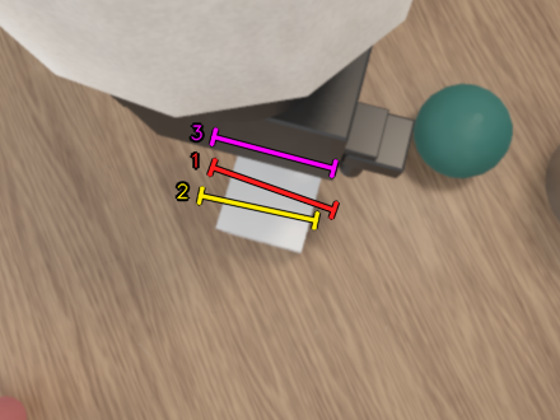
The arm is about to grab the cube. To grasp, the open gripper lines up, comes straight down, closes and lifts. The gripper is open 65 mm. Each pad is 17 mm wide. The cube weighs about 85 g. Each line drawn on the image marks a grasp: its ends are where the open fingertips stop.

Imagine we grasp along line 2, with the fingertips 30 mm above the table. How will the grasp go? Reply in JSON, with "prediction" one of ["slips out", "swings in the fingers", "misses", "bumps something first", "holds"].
{"prediction": "holds"}
